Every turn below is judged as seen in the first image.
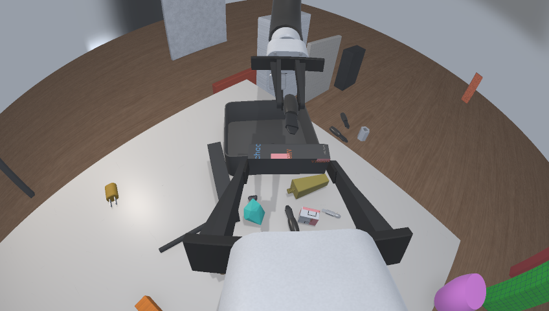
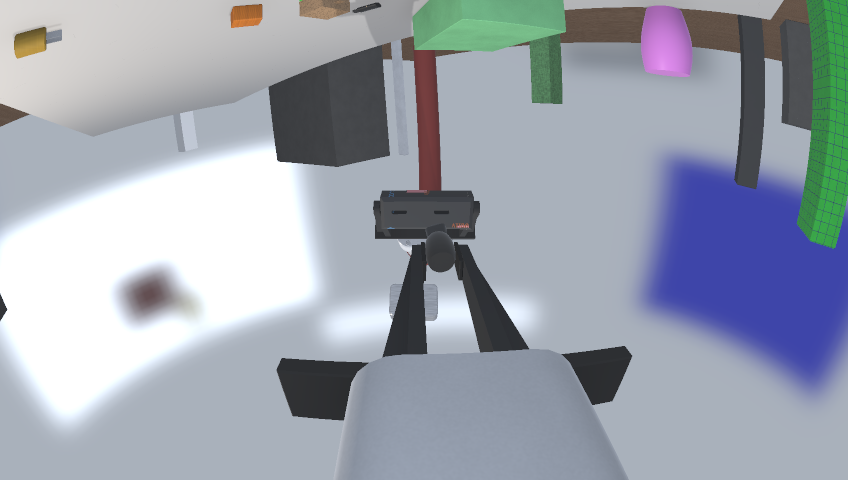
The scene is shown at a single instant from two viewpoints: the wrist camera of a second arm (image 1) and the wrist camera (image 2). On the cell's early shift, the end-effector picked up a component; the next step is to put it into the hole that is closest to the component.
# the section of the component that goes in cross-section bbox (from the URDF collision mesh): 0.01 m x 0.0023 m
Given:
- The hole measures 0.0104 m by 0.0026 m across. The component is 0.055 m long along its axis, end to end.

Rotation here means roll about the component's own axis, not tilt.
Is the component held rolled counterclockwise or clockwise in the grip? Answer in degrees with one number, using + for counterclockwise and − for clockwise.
-16
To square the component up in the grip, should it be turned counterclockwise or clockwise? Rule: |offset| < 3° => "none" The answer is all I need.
Counterclockwise
